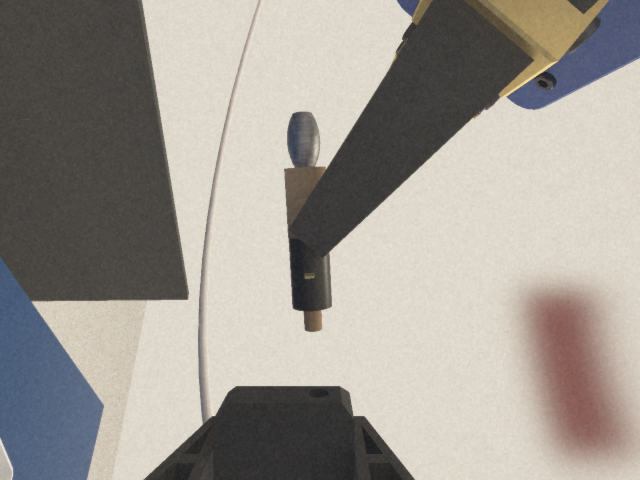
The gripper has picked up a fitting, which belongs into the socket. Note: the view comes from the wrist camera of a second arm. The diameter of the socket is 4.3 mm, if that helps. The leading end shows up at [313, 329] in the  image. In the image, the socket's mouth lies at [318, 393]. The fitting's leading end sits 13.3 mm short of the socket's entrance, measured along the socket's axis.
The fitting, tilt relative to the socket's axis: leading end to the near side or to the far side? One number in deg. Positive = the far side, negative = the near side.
2.3
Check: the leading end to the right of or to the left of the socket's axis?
Left
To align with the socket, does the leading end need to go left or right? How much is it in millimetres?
1.0 mm right
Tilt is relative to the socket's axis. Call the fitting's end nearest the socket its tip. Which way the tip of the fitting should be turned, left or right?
It should be turned to the left.
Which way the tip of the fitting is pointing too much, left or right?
It points too much to the right.
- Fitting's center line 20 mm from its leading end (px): [308, 233]
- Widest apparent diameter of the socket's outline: 20 px
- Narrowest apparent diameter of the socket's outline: 9 px
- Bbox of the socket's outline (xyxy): [308, 388, 328, 397]
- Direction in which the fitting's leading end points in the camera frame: [0.05, 1.00, 0.08]
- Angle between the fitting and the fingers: 42.4 deg
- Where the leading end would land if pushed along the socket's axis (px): [313, 392]
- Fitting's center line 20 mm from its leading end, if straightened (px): [313, 233]
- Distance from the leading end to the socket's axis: 1.1 mm
